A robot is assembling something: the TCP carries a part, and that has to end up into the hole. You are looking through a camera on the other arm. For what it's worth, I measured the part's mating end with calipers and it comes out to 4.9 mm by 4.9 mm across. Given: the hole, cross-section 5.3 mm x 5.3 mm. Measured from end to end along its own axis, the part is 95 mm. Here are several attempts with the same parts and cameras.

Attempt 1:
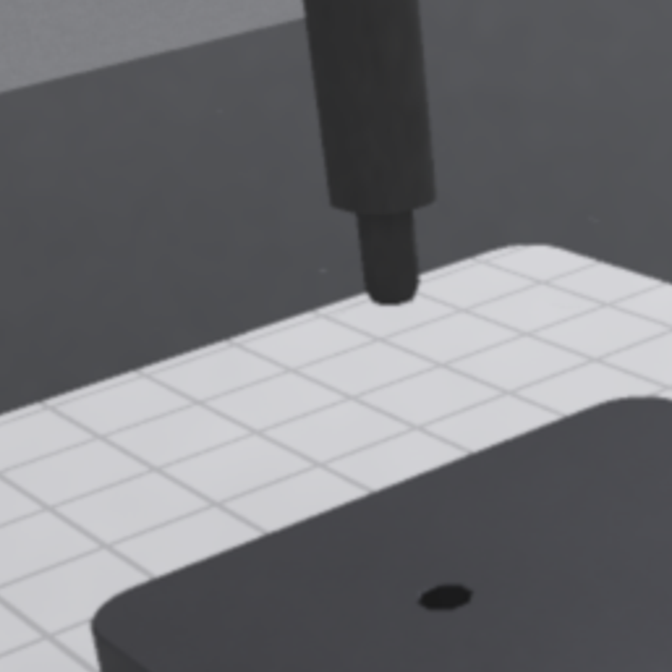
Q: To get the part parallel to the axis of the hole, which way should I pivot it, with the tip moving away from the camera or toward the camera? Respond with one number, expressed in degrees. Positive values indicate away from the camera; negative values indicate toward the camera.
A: 4
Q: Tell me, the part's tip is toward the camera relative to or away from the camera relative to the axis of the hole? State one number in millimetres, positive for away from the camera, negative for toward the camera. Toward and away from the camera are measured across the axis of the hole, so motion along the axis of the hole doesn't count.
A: 3.0
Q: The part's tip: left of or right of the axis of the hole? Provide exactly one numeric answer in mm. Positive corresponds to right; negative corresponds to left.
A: -1.5
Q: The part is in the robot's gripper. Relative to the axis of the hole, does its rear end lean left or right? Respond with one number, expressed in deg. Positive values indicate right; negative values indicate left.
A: 0
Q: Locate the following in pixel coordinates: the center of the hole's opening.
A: [445, 596]

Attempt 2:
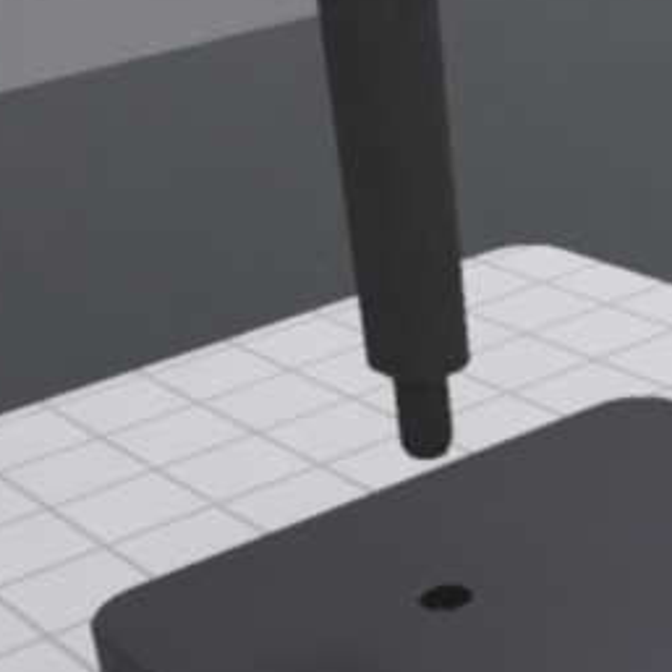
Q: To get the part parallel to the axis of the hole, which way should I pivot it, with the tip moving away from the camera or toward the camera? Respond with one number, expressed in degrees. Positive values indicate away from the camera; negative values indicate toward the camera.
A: 0
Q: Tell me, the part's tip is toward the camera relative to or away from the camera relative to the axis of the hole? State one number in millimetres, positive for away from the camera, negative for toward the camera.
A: 0.0
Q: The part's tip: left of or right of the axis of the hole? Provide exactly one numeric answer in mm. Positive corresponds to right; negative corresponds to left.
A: 0.0
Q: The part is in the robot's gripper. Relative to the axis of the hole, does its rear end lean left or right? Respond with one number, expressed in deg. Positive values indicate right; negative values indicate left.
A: 0
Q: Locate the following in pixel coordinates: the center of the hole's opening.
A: [445, 596]

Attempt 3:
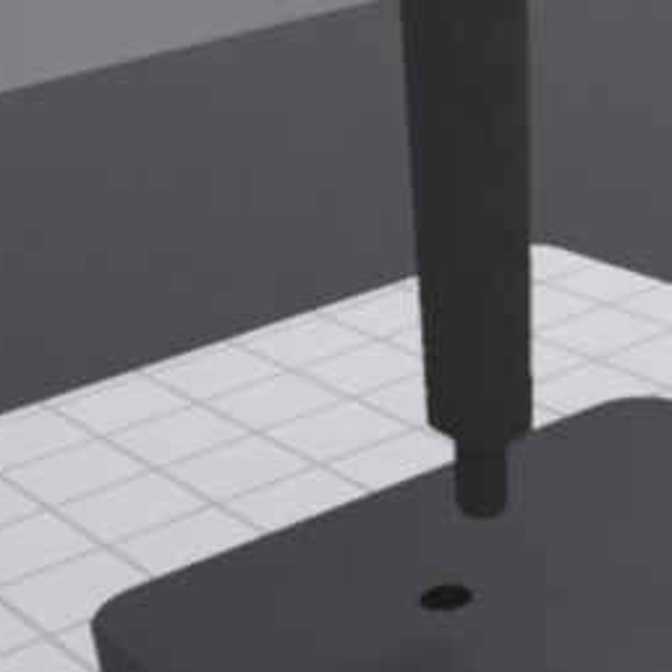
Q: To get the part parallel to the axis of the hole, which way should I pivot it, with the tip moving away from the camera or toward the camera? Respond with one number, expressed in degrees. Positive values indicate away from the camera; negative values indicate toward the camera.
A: -3
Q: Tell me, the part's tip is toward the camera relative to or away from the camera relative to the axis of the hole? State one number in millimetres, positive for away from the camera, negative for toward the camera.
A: -3.8
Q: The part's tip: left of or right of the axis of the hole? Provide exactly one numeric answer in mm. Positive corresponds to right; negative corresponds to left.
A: 4.5
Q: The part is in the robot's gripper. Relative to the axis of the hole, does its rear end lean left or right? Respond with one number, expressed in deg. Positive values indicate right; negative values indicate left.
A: 3
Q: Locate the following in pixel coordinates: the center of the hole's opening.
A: [445, 596]

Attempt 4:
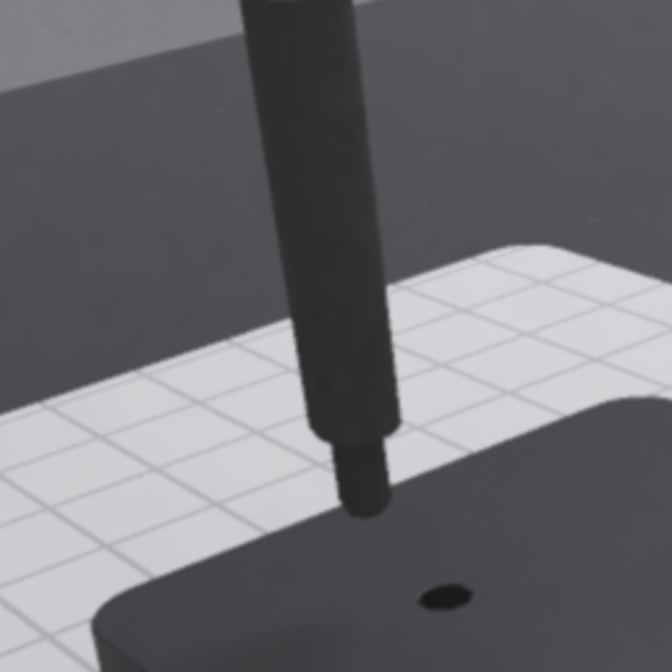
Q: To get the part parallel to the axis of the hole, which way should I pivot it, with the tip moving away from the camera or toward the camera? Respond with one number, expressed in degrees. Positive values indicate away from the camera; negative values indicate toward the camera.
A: -1
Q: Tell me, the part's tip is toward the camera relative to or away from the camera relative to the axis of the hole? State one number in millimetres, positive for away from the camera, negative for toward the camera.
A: 2.1
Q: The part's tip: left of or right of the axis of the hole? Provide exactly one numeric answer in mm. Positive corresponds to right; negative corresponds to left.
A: -6.6
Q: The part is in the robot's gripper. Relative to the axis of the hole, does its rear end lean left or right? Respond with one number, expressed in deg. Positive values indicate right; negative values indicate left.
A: 0
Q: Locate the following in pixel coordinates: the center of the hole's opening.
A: [445, 596]

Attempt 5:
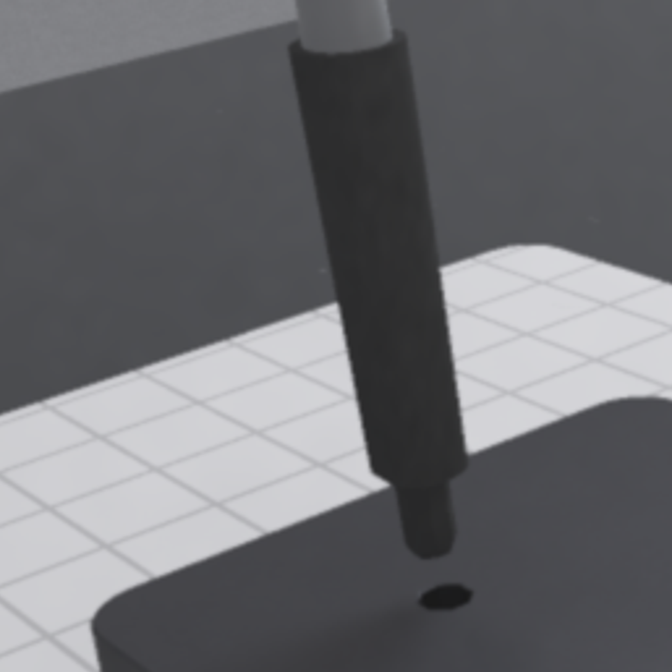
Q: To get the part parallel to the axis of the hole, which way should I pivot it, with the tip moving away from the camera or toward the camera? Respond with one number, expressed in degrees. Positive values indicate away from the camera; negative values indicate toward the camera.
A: 0
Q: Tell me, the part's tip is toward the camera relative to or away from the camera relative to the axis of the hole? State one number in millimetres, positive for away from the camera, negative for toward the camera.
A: 0.9
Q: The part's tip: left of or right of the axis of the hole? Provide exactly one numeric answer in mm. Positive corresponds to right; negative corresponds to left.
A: -0.6
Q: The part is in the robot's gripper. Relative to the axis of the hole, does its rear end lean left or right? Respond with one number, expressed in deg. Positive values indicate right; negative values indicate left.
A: -3
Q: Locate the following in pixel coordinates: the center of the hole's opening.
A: [445, 596]

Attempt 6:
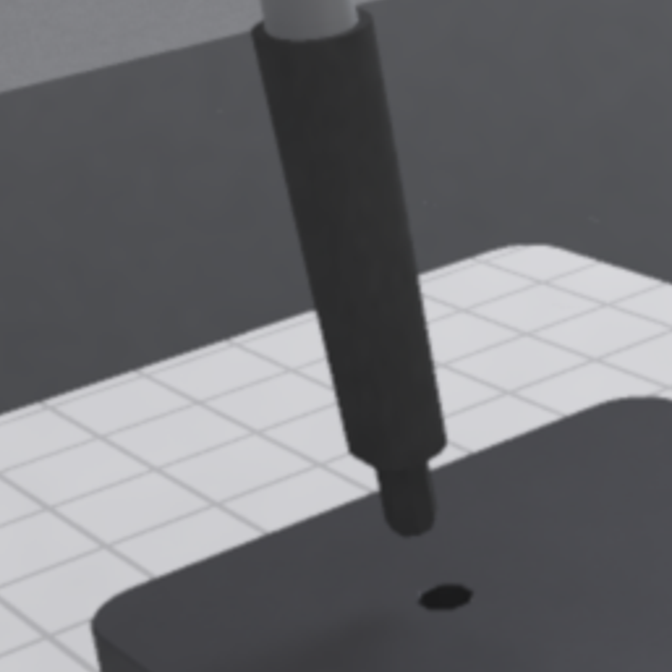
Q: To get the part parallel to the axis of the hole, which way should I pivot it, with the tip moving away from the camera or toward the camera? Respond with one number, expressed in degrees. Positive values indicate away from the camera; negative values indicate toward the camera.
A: -5
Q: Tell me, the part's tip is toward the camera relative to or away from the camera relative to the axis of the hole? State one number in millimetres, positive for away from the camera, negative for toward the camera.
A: 1.3
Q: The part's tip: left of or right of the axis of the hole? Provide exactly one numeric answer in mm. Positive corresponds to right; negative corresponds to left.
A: -2.2
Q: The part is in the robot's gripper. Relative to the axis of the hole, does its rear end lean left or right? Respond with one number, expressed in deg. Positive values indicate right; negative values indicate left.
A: -4
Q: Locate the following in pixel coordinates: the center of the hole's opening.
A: [445, 596]

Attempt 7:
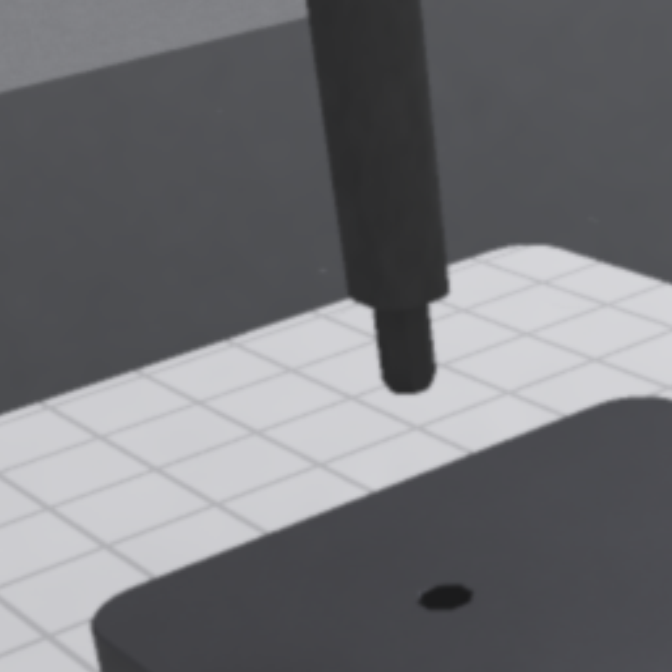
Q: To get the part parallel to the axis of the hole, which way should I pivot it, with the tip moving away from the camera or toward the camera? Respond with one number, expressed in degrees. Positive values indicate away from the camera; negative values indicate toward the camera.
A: 3
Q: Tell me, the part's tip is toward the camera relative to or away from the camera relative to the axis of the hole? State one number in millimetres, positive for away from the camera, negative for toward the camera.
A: 1.3
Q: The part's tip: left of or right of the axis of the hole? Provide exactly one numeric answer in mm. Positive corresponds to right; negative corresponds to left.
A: -1.0
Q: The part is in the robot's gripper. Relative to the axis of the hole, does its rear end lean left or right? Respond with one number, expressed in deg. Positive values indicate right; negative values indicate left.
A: 0
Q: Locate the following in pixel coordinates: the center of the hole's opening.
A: [445, 596]

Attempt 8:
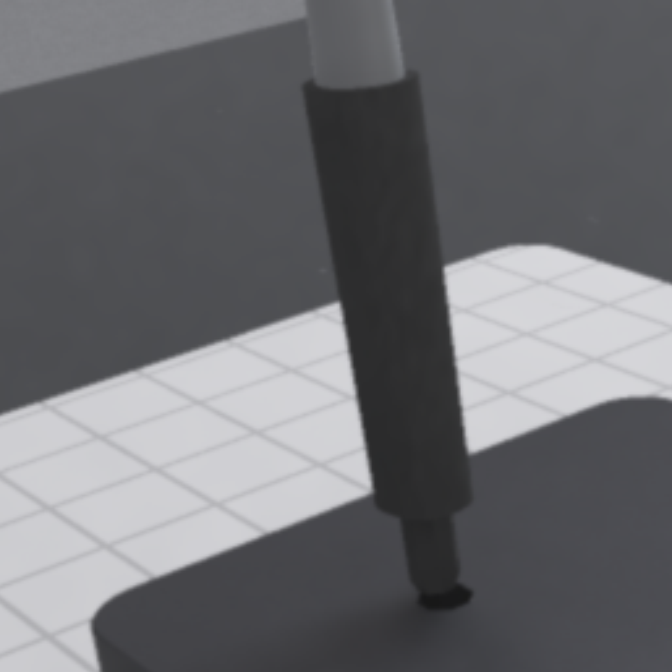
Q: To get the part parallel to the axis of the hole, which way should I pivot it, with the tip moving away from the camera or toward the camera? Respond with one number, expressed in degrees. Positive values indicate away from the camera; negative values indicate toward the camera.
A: 4
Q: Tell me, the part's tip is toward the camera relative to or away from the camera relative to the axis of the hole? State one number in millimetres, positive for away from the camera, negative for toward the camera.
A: 0.9
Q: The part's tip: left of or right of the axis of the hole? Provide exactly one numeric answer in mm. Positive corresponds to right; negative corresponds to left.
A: -0.7
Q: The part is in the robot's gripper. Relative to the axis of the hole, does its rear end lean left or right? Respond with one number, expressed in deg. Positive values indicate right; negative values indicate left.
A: -2
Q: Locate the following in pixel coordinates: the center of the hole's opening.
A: [445, 596]
